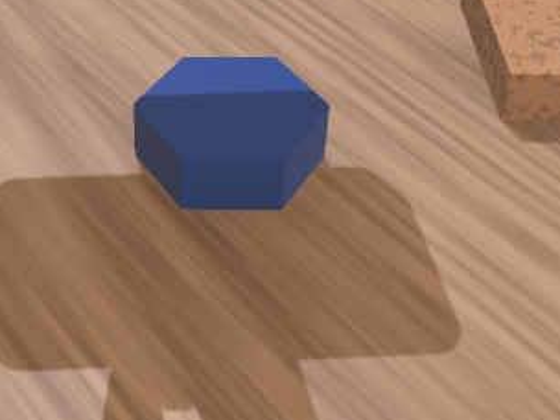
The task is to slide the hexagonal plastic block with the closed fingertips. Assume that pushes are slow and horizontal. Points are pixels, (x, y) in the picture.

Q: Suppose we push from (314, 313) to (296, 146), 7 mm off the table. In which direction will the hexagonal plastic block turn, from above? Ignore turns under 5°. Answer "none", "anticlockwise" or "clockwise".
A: anticlockwise
